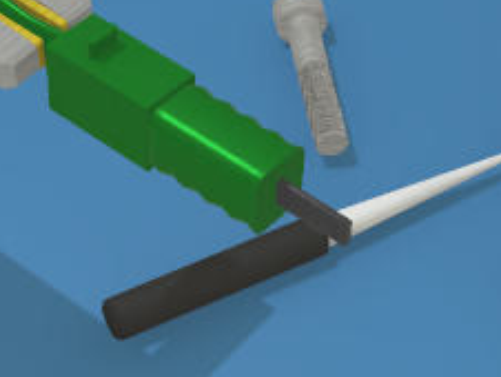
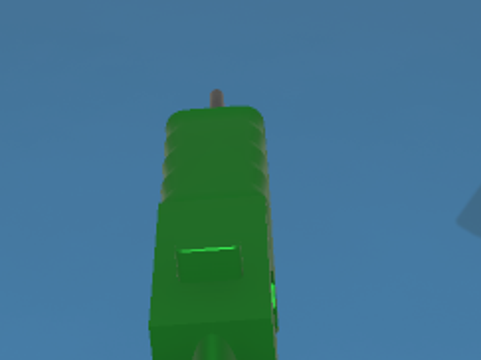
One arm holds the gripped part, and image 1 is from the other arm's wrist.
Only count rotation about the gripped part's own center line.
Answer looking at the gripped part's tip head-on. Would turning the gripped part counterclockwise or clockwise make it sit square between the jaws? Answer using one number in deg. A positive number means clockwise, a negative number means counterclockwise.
-5
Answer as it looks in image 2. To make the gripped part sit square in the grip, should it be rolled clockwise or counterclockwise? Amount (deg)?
Clockwise, 5 deg
